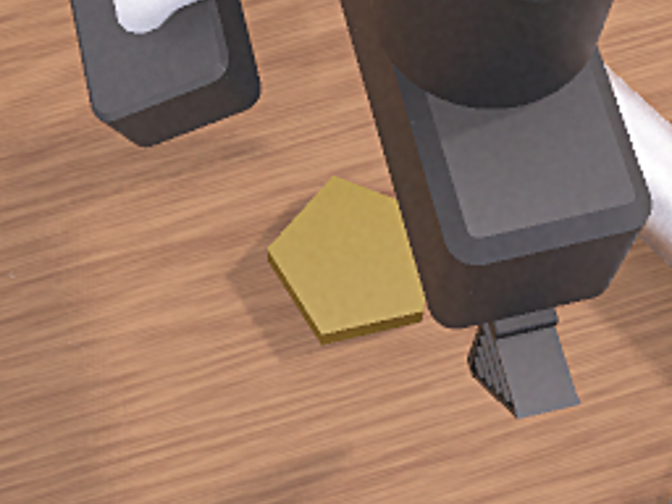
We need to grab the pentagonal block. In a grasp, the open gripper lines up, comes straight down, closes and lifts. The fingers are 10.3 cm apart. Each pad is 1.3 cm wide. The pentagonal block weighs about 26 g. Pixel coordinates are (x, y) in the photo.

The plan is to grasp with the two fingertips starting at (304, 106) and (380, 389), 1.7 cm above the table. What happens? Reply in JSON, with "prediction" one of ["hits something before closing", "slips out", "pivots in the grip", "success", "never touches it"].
{"prediction": "never touches it"}
